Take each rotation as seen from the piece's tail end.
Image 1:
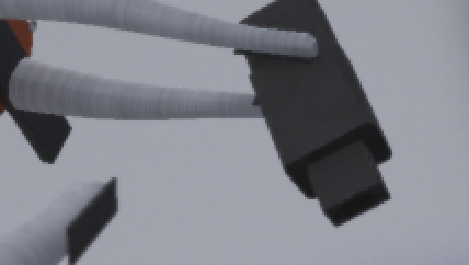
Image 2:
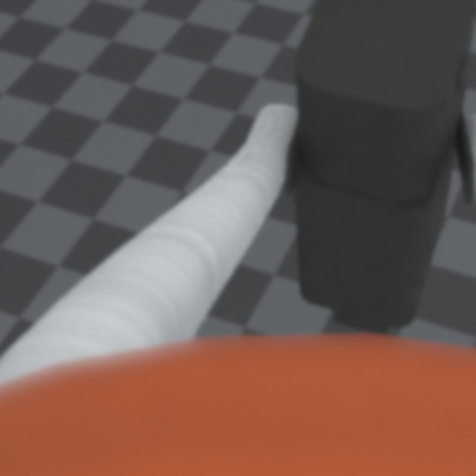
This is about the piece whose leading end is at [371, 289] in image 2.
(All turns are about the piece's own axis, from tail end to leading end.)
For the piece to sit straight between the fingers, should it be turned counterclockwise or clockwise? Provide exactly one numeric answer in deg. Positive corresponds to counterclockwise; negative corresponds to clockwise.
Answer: +13
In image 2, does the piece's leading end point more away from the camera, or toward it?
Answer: away
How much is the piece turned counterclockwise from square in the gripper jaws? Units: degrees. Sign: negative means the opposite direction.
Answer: -13
